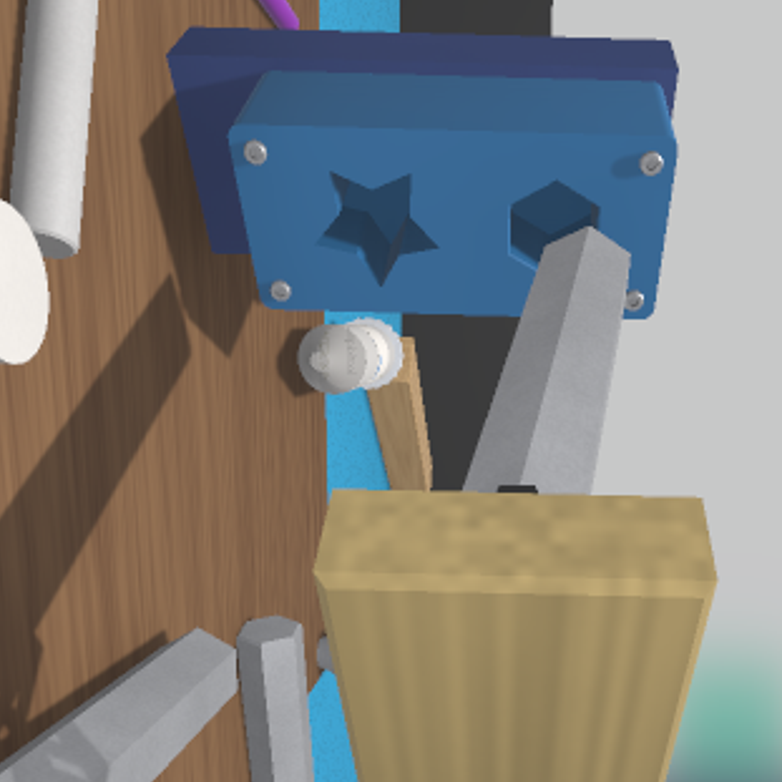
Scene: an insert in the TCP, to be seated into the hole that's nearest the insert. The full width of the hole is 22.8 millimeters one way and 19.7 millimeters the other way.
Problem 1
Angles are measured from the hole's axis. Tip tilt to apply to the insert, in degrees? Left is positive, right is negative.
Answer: +9°
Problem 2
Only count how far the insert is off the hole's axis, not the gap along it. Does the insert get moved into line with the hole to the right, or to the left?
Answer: left
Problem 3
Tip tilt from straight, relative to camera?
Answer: 3° away from the camera.
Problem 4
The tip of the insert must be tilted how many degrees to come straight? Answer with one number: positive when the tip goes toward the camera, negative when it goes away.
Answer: +3°
